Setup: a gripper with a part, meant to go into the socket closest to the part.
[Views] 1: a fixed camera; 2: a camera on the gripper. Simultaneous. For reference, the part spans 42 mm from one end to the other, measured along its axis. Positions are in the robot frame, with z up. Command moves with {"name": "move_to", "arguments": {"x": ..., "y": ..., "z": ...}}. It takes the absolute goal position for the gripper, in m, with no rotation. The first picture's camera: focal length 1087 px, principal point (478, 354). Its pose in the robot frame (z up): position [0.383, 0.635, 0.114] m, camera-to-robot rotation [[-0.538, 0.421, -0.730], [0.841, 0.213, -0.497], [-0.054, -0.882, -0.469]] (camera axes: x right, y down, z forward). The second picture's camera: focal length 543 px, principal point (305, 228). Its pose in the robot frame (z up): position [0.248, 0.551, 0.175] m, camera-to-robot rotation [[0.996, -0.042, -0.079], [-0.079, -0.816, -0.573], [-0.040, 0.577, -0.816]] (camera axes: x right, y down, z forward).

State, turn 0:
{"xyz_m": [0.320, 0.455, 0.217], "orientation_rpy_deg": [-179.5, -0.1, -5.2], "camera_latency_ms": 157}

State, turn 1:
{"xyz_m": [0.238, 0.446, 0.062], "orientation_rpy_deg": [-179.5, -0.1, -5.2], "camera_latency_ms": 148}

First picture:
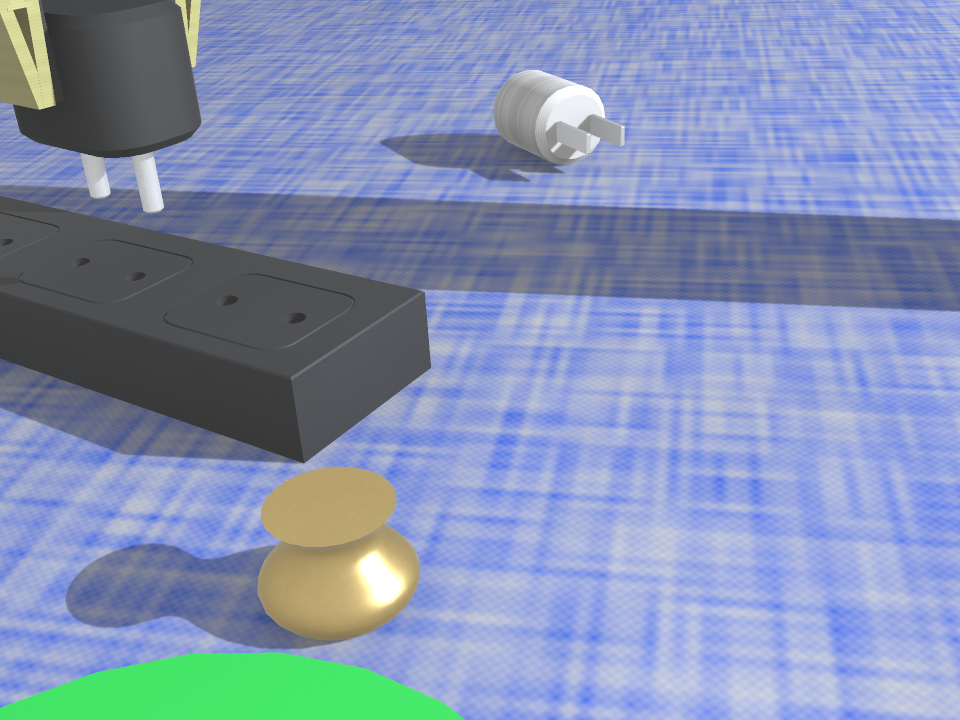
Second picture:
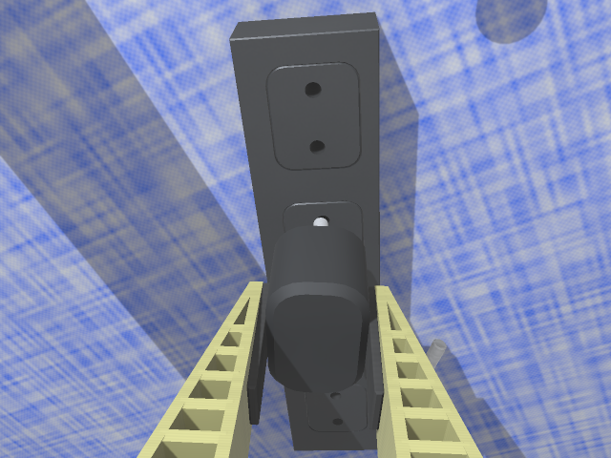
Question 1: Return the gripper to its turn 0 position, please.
{"name": "move_to", "arguments": {"x": 0.320, "y": 0.455, "z": 0.217}}

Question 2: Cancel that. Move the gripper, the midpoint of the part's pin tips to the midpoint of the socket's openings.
{"name": "move_to", "arguments": {"x": 0.239, "y": 0.434, "z": 0.044}}

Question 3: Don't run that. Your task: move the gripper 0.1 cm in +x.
{"name": "move_to", "arguments": {"x": 0.239, "y": 0.446, "z": 0.062}}
